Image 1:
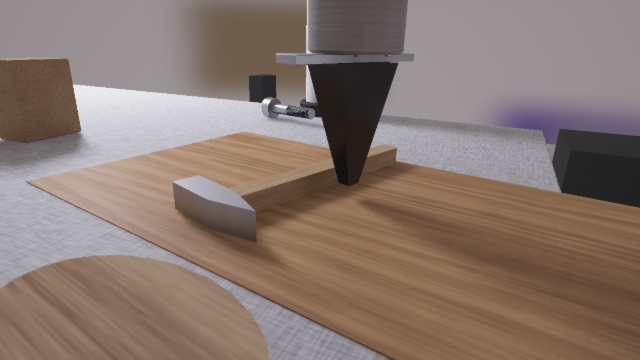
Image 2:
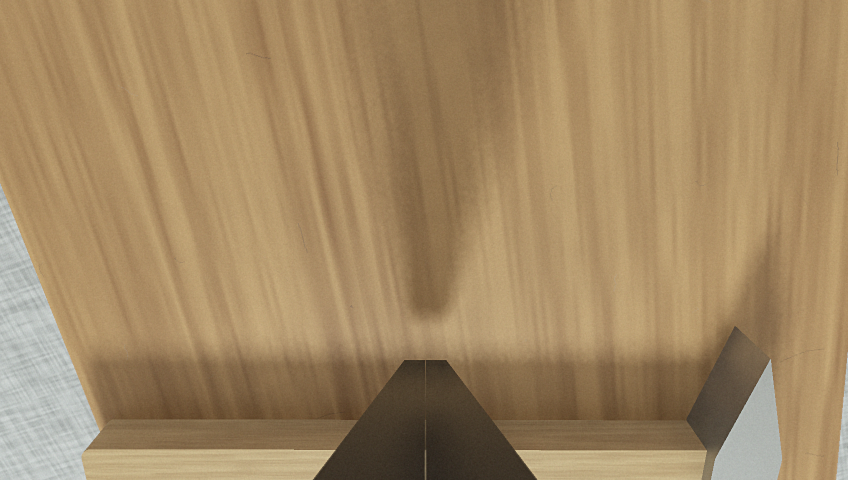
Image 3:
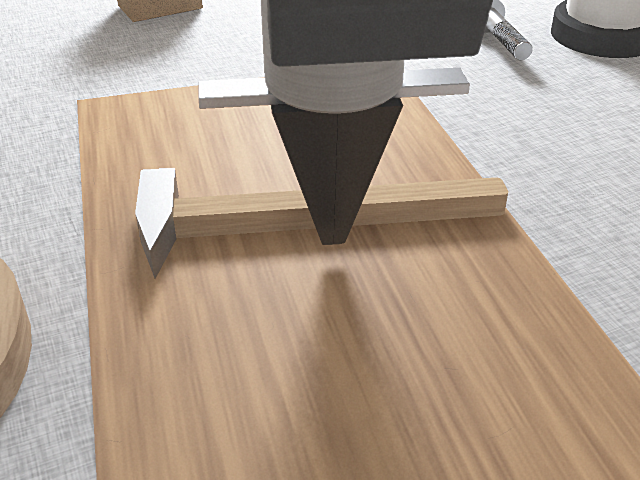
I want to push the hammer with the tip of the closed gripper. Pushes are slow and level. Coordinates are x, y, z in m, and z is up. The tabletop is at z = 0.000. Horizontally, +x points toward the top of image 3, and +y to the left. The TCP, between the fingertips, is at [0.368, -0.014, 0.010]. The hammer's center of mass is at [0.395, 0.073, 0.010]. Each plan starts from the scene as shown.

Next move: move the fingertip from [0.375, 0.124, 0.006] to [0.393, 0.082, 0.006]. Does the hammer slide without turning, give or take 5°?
Yes.

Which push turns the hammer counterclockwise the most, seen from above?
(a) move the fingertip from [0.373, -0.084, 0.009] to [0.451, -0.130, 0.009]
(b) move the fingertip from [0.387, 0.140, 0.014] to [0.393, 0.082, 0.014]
(a)

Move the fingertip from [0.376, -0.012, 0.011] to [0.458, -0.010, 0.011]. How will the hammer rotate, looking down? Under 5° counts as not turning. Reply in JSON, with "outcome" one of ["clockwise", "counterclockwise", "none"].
{"outcome": "counterclockwise"}

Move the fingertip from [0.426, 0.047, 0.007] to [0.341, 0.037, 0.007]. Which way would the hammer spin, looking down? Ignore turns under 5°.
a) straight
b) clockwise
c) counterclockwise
b

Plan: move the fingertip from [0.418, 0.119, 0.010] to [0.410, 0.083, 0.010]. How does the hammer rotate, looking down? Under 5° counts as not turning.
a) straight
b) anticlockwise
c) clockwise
c

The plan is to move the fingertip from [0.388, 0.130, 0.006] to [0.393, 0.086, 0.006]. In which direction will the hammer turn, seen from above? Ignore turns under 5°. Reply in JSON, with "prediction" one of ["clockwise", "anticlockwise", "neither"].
{"prediction": "neither"}
